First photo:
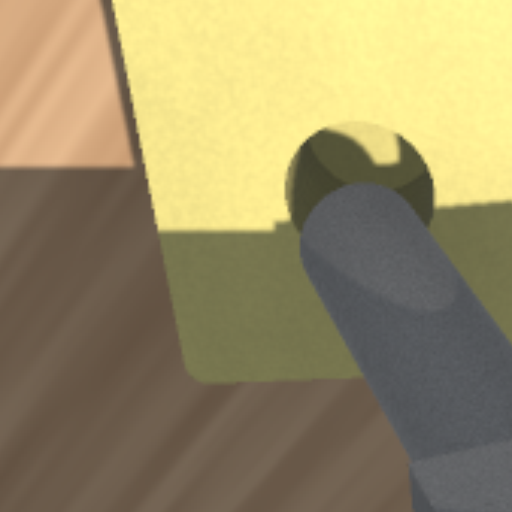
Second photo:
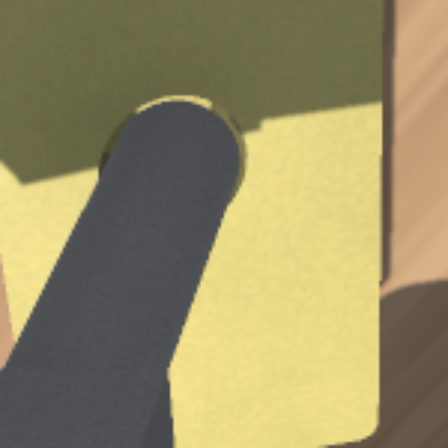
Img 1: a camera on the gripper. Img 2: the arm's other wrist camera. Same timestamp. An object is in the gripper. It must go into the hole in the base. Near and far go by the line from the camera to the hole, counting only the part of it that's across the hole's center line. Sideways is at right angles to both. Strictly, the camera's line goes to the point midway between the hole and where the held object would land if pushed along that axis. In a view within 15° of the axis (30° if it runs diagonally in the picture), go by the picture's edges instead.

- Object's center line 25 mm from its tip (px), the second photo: [132, 265]
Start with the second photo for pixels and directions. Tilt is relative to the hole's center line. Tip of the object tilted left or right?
Right
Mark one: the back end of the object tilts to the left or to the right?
left
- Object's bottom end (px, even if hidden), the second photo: [178, 157]
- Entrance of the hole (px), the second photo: [172, 168]
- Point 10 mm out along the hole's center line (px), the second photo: [186, 205]
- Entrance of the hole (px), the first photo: [360, 195]
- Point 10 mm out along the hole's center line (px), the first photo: [352, 233]
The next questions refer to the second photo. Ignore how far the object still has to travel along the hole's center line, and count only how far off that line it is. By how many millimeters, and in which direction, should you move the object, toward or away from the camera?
3.1 mm away from the camera
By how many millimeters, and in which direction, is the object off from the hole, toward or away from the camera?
3.1 mm toward the camera
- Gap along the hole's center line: 4.6 mm
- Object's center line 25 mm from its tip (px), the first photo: [422, 340]
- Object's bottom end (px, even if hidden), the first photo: [358, 240]
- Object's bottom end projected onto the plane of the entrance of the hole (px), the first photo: [361, 223]
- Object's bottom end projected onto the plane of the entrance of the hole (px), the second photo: [172, 141]
